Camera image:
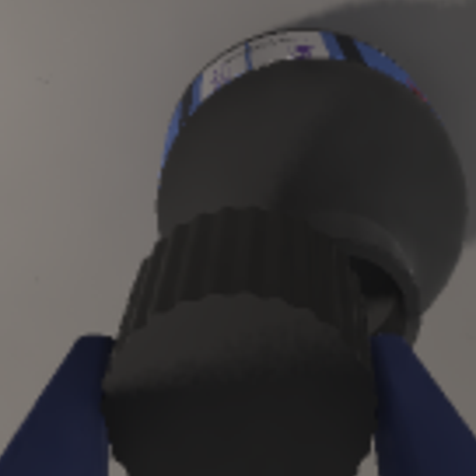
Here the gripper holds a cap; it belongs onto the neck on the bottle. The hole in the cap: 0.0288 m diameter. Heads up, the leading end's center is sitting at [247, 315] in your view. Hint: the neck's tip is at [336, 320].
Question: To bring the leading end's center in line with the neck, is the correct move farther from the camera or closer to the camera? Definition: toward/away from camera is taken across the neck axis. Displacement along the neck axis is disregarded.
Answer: Farther
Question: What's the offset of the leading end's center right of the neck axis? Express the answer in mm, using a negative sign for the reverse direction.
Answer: -13
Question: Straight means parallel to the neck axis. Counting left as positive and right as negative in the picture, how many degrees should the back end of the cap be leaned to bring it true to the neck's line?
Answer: -3.4°
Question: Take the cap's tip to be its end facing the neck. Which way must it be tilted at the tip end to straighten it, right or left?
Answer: left
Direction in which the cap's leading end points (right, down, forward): [0.07, -0.46, 0.89]
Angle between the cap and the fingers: 12.1 deg
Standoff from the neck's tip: 15 mm
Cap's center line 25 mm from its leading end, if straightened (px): [251, 411]
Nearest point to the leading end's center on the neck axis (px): [346, 366]
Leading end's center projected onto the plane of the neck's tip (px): [244, 271]
